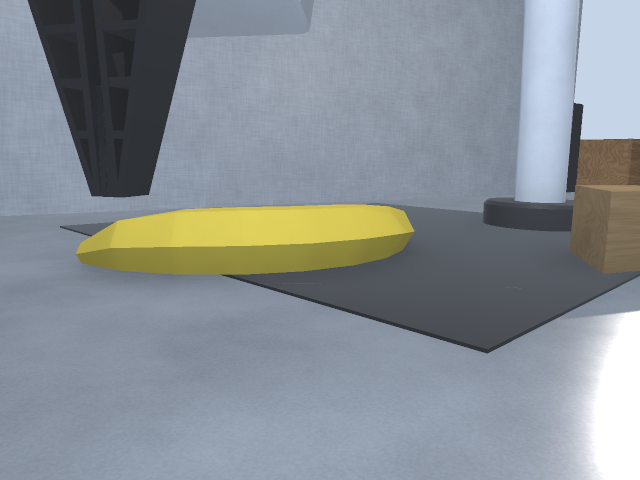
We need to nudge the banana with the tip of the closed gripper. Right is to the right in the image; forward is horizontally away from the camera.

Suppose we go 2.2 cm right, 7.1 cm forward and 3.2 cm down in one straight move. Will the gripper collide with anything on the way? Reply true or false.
true
